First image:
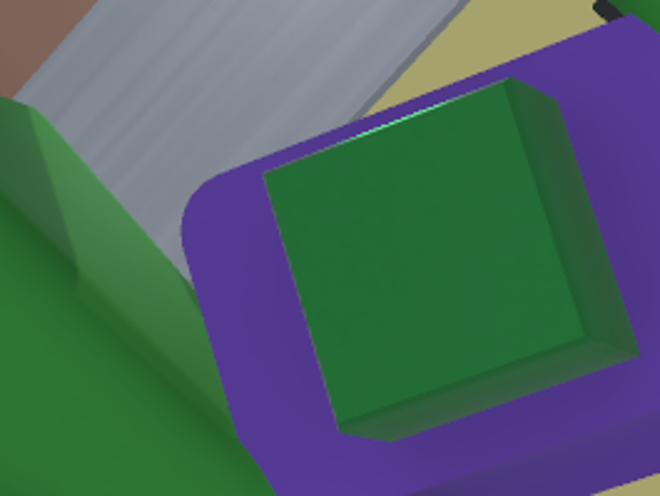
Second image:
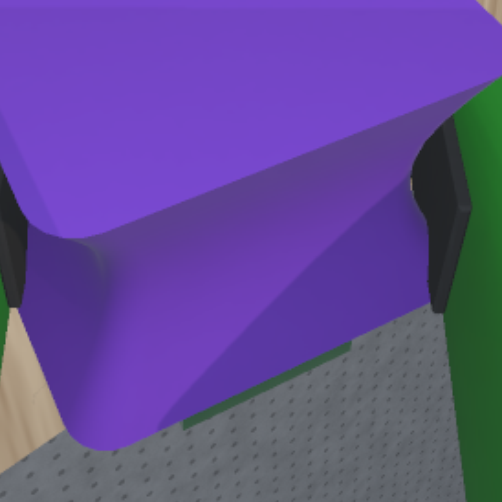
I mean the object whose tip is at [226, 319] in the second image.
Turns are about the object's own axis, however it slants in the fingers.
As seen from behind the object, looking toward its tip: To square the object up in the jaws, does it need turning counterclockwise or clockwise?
clockwise

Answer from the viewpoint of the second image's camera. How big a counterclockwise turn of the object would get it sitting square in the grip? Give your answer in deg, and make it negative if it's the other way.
-27

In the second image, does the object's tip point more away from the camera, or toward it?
away
